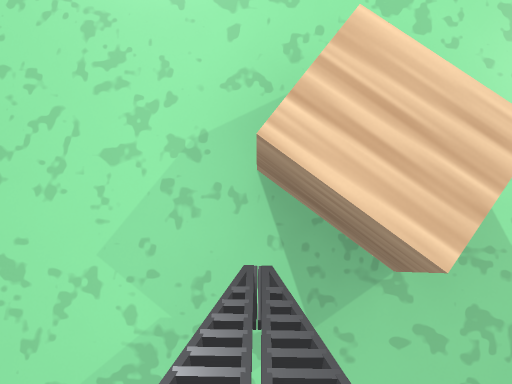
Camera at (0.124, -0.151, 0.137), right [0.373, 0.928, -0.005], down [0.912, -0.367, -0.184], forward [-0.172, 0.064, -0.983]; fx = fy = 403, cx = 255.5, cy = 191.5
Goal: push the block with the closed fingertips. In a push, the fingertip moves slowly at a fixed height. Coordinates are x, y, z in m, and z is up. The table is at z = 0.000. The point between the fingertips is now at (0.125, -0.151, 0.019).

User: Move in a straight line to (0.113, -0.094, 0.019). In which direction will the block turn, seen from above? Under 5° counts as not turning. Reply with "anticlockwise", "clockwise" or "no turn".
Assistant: anticlockwise

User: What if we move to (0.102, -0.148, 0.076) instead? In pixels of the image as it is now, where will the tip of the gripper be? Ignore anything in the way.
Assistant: (226, 130)
